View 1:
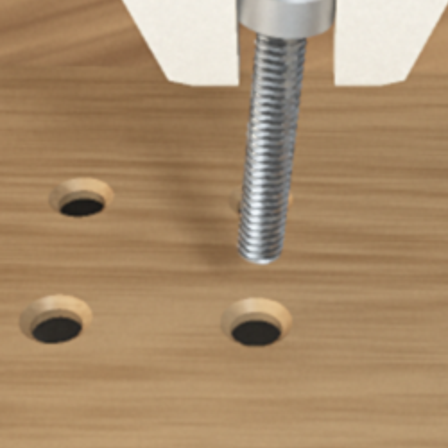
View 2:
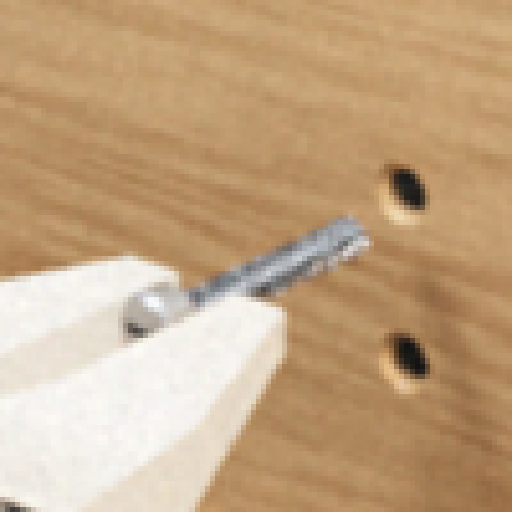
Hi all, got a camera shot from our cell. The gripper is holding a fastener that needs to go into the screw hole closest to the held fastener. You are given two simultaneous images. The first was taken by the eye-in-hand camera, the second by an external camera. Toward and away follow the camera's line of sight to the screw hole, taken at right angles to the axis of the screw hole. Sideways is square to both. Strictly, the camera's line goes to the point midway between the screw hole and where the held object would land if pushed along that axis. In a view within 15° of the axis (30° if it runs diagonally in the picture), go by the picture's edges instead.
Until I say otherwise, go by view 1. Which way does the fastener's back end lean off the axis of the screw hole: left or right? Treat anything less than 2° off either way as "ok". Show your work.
Tip at (259, 250)
20 mm back along its center line: (275, 92)
If it were straight, that would be at (259, 92)
The difference has a component of 16.0 px right
At about 10.28 px/mm, that's 16.0 / 10.28 = 1.6 mm
Its back end leans asin(1.6 / 20) = 5° that way, so its tip points left
Answer: right
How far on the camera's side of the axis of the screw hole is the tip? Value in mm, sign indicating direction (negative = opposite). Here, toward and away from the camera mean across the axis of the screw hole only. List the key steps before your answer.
View 1: tip at (259, 250), screw hole at (256, 322)
View 2: tip at (353, 235), screw hole at (401, 194)
Let g be the gap along the axis, d the offset away from view 1's camera, and s the offset to the right in view 1
s ≈ 0.4 mm
In view 1 it looks 7.6 mm out along the axis: 0.74 g + 0.68 d = 7.6
In view 2 it looks 1.4 mm across the axis (down is positive): 0.81 d - 0.59 s = 1.4
Solving: g = 8.4 mm, d = 2.0 mm
Answer: -2.0
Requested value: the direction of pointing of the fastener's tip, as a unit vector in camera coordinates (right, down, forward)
[-0.10, 0.77, 0.63]
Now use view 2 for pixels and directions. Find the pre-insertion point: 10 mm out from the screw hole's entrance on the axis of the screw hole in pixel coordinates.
(346, 224)
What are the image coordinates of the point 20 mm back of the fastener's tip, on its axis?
(229, 294)
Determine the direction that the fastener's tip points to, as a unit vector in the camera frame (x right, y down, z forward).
[0.69, -0.32, 0.65]
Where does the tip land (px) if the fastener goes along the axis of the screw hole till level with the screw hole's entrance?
(399, 209)
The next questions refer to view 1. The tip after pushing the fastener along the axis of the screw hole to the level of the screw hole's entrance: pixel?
(259, 309)
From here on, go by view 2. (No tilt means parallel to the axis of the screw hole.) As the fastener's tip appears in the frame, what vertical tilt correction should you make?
Tip tilted up
